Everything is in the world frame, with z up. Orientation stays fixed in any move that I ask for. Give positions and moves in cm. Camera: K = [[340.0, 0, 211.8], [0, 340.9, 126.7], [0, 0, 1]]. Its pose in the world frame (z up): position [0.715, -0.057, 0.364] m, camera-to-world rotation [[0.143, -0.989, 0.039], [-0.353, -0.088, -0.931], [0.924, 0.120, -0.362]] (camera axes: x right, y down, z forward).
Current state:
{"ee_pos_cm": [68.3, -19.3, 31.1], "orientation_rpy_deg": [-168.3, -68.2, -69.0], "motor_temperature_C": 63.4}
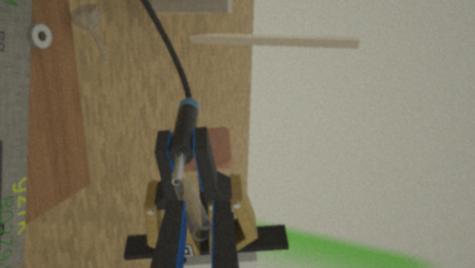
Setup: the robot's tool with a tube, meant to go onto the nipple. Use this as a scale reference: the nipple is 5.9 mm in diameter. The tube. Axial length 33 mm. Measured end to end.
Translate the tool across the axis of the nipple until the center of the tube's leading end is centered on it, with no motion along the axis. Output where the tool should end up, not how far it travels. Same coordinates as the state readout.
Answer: [68.3, -19.2, 30.8]

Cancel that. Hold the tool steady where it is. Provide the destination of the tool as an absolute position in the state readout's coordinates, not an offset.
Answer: [68.3, -19.3, 31.1]
